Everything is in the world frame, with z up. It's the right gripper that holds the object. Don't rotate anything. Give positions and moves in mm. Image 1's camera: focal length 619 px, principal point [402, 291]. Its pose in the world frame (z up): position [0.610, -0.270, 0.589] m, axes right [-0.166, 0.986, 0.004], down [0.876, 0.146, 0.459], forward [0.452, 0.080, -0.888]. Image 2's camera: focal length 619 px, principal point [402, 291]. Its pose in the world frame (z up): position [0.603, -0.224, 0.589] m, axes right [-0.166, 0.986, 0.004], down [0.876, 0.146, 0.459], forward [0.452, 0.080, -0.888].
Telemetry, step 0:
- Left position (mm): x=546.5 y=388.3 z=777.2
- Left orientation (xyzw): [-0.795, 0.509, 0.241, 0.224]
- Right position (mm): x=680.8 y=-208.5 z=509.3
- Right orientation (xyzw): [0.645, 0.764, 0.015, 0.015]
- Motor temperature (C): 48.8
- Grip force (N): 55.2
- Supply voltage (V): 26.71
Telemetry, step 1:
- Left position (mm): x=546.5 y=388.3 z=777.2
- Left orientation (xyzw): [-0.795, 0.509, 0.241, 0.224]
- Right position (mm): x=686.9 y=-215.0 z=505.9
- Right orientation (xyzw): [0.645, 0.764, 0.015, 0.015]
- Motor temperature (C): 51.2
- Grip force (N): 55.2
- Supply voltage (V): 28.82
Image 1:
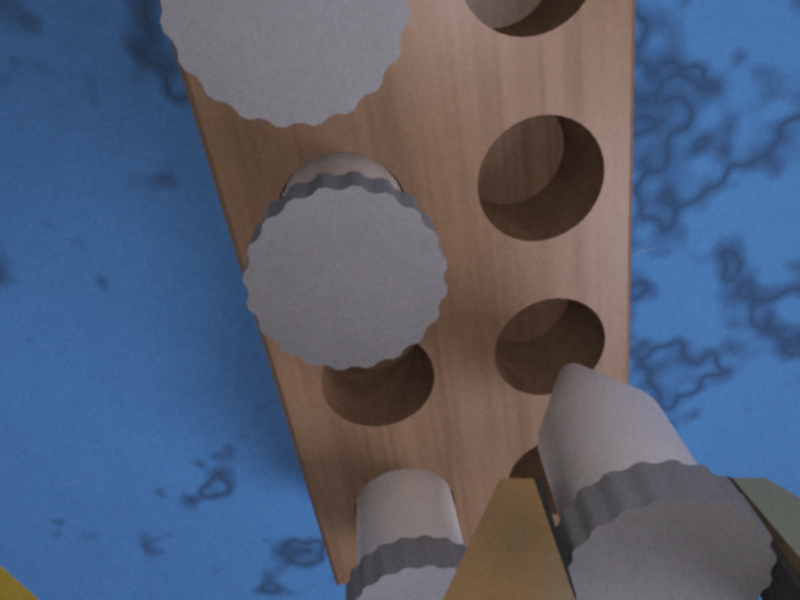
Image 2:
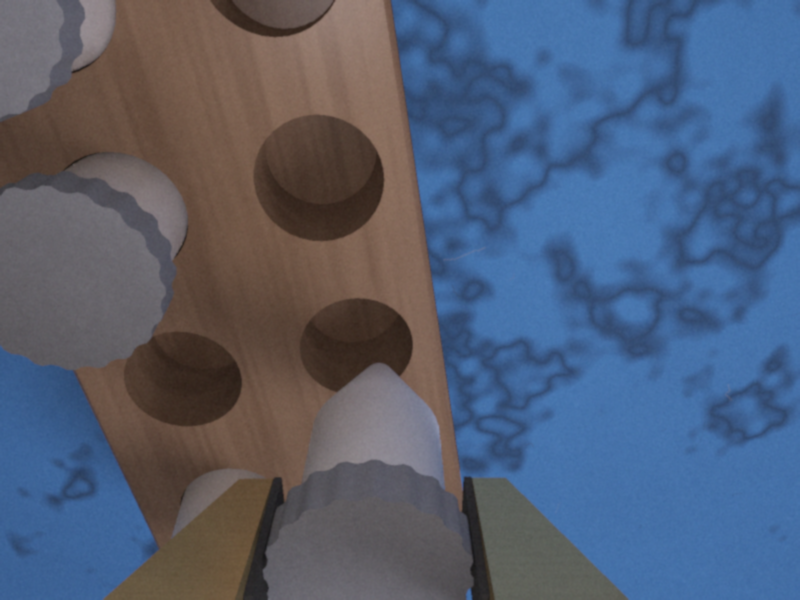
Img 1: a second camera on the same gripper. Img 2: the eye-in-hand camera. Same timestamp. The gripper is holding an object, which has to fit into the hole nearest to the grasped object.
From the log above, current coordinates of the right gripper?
x=686.9 y=-215.0 z=505.9

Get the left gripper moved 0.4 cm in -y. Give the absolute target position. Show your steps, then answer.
Now at x=546.5 y=388.3 z=777.2
Move by x=0.0 y=-4.0 z=0.0
x: 546.5 + 0.0 = 546.5
y: 388.3 - 4.0 = 384.3
z: 777.2 + 0.0 = 777.2
So: x=546.5 y=384.3 z=777.2

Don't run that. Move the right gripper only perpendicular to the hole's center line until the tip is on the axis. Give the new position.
x=682.1 y=-220.8 z=506.3
